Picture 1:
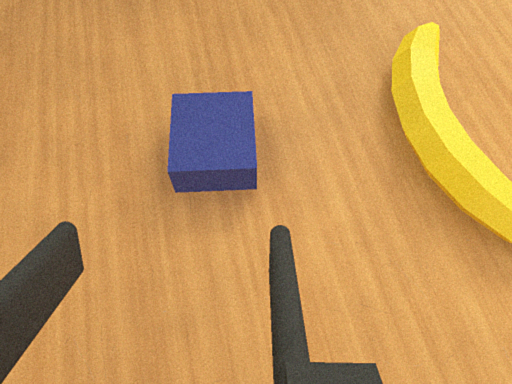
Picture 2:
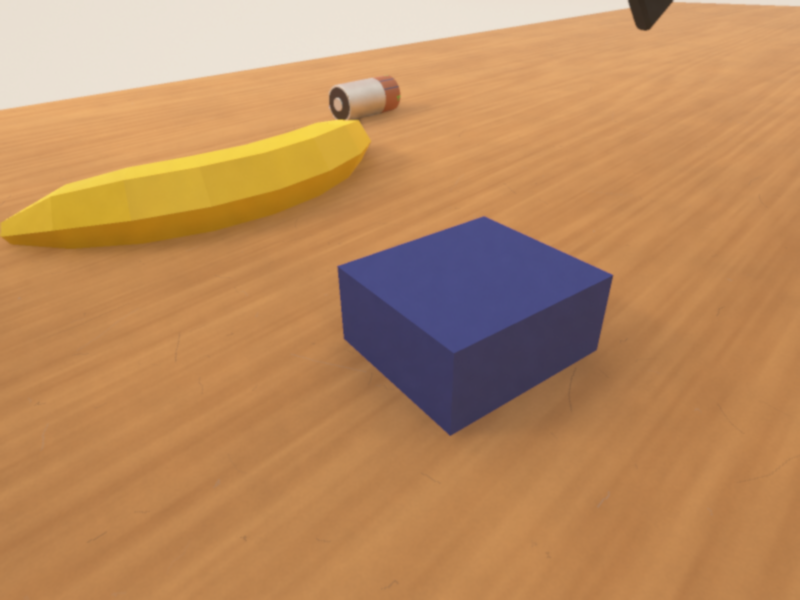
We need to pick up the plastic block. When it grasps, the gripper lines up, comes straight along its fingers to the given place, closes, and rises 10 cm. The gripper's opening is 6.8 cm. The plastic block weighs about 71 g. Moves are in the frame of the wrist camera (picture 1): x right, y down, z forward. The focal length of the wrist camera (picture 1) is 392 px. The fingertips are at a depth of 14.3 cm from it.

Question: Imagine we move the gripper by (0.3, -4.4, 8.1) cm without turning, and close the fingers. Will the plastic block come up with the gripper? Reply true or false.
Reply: false
